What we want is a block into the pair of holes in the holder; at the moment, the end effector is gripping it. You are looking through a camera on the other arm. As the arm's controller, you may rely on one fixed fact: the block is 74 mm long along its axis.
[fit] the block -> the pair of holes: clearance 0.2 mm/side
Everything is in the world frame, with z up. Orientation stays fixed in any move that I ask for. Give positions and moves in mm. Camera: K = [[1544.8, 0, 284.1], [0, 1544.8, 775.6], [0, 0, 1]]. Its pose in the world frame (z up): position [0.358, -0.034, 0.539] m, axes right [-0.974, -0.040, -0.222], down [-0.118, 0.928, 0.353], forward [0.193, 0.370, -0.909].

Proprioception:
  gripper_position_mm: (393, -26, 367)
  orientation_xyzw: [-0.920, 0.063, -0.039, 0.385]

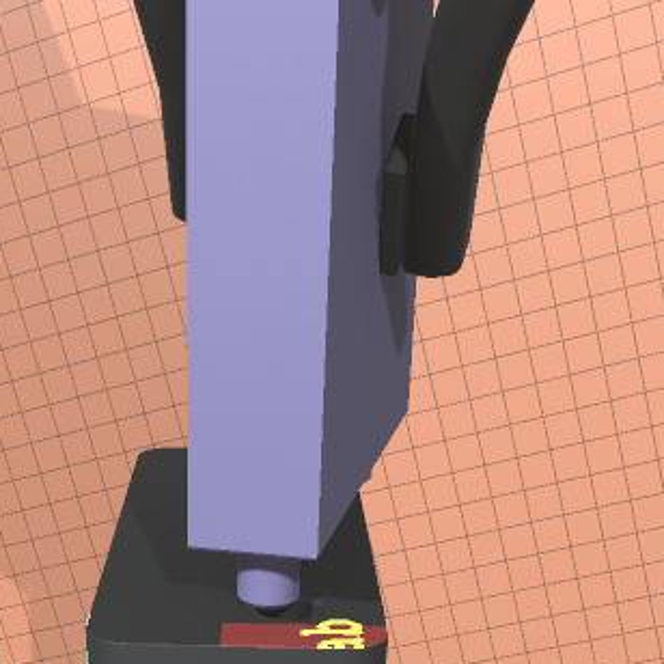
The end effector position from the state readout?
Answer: (393, -26, 367)
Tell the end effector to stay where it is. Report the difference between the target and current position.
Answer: (0, 0, 0)
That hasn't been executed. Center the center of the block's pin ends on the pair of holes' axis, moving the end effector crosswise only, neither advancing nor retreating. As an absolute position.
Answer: (395, -26, 369)
